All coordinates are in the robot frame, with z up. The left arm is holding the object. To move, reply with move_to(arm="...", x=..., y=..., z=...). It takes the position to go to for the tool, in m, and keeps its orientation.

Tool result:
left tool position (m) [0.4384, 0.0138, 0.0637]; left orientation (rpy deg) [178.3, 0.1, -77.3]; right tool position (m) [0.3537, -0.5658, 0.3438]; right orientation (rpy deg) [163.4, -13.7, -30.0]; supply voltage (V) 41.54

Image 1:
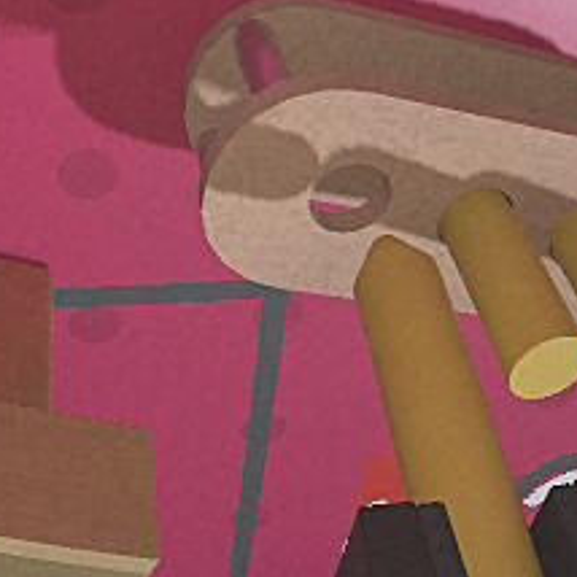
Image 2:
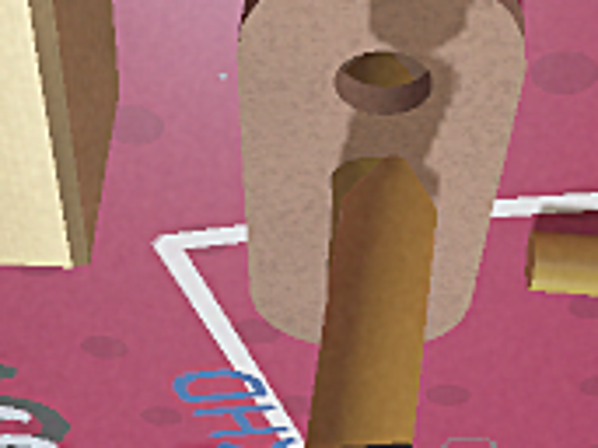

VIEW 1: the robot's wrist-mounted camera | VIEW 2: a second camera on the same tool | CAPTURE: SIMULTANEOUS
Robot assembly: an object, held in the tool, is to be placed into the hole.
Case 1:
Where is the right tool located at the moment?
[0.3537, -0.5658, 0.3438]

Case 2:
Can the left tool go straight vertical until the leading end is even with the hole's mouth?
move_to(arm="left", x=0.4384, y=0.0138, z=0.0549)

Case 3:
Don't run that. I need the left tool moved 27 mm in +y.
move_to(arm="left", x=0.4384, y=0.0408, z=0.0637)
